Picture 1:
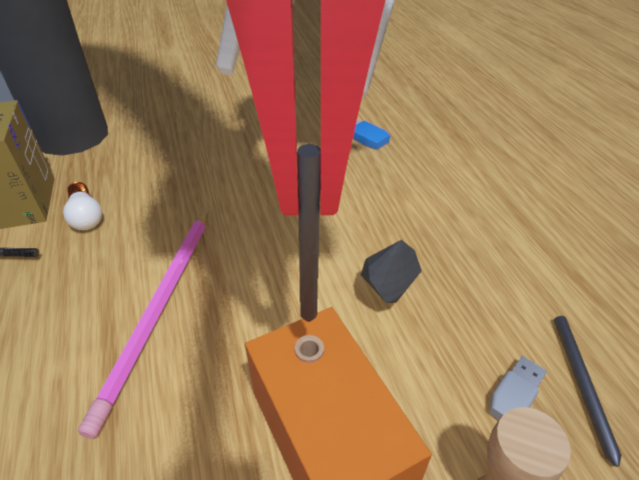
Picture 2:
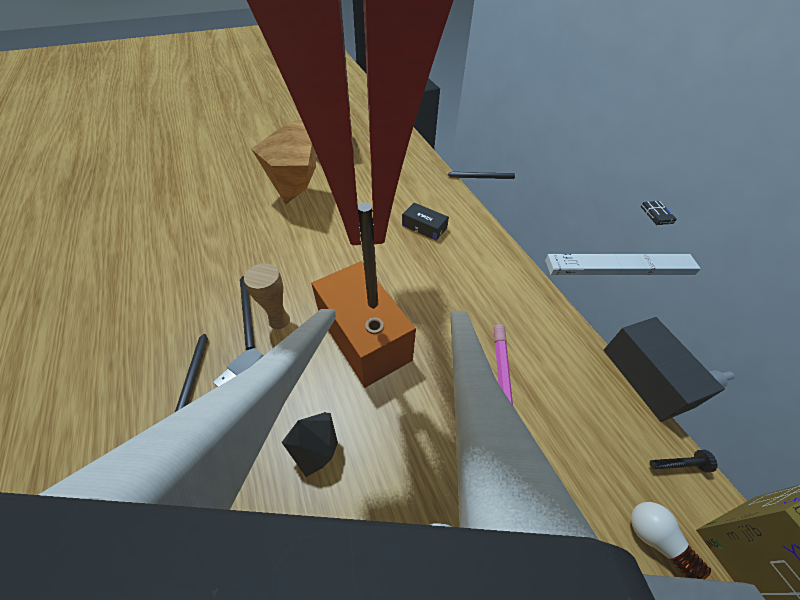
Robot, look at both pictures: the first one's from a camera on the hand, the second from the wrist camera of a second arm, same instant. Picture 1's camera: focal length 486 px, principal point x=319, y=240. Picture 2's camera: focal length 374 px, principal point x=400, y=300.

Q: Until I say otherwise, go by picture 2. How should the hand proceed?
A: It's lined up and straight, so slide it straight in.
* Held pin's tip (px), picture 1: x=308, y=320
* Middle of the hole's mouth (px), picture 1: x=309, y=347
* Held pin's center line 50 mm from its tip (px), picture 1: x=309, y=211
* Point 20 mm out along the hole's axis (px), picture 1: x=308, y=314
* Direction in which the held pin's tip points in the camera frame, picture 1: [-0.02, 0.72, 0.69]
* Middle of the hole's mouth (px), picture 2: x=374, y=324
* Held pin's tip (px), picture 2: x=373, y=307
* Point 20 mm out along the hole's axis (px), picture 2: x=373, y=304
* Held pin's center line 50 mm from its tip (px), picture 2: x=367, y=242
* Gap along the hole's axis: 17.1 mm
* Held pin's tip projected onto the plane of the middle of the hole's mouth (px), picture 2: x=374, y=324
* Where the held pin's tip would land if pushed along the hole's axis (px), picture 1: x=309, y=347

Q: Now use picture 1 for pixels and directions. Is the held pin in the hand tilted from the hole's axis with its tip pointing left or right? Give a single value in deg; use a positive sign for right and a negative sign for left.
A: -1
